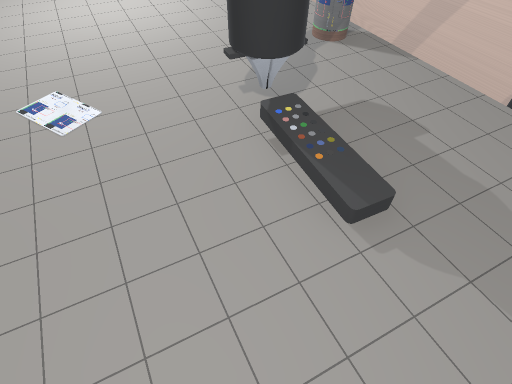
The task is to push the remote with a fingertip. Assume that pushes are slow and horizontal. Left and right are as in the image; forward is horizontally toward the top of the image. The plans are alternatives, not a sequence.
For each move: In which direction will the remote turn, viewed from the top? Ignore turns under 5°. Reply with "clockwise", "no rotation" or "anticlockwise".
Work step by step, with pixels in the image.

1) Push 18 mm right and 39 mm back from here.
Center of mass: [316, 147]
Path: [265, 87] to [282, 105]
Looking along the push, its line passes 1 mm left of the center of mass.
That leaves almost no lever to turn it.
Answer: no rotation

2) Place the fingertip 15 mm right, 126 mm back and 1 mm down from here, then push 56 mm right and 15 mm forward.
Center of mass: [316, 147]
Path: [283, 157] to [339, 147]
Looking along the push, its line passes 9 mm right of the center of mass.
Pushing on the right turns it counterclockwise.
Answer: anticlockwise

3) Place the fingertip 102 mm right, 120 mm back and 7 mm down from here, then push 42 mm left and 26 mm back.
Center of mass: [316, 147]
Path: [372, 158] to [333, 176]
Looking along the push, its line passes 38 mm left of the center of mass.
Pushing on the left turns it clockwise.
Answer: clockwise

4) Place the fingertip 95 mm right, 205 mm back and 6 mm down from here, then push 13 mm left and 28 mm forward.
Center of mass: [316, 147]
Path: [390, 228] to [365, 201]
The line of the push goes through the center of mass.
That leaves almost no lever to turn it.
Answer: no rotation

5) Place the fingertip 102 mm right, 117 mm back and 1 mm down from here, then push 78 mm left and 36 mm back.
Center of mass: [316, 147]
Path: [373, 151] to [296, 177]
Looking along the push, its line passes 31 mm left of the center of mass.
Pushing on the left turns it clockwise.
Answer: clockwise

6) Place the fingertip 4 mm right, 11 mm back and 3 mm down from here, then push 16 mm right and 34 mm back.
Center of mass: [316, 147]
Path: [268, 94] to [283, 110]
Looking along the push, its line passes 1 mm right of the center of mass.
That leaves almost no lever to turn it.
Answer: no rotation

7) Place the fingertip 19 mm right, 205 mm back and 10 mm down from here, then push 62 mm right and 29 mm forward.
Center of mass: [316, 147]
Path: [294, 230] to [362, 203]
Looking along the push, its line passes 75 mm right of the center of mass.
Pushing on the right turns it counterclockwise.
Answer: anticlockwise

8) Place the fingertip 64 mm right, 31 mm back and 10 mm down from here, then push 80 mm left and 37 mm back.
Center of mass: [316, 147]
Path: [320, 108] to [252, 127]
Looking along the push, its line passes 64 mm right of the center of mass.
Pushing on the right turns it counterclockwise.
Answer: anticlockwise
